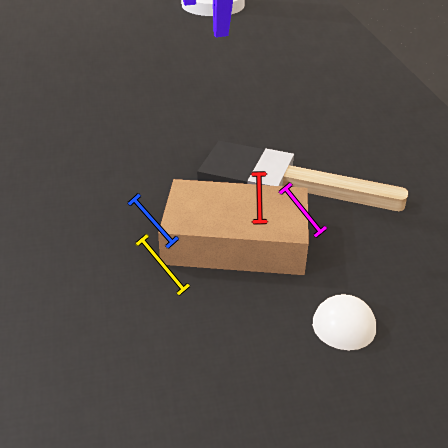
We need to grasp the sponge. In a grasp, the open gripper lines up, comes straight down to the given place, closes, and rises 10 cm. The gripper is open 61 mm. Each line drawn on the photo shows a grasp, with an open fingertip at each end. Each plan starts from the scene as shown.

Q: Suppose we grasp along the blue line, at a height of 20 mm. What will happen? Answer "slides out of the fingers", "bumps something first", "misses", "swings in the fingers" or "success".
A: bumps something first

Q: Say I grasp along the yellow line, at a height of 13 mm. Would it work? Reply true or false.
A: false
